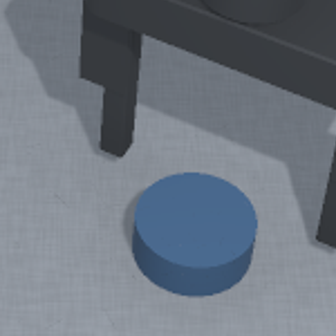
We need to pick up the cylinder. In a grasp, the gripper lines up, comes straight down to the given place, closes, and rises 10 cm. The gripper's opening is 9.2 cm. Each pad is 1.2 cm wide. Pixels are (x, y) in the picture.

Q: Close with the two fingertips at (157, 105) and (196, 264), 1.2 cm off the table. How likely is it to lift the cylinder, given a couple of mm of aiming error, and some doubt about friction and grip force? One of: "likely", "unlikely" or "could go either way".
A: unlikely
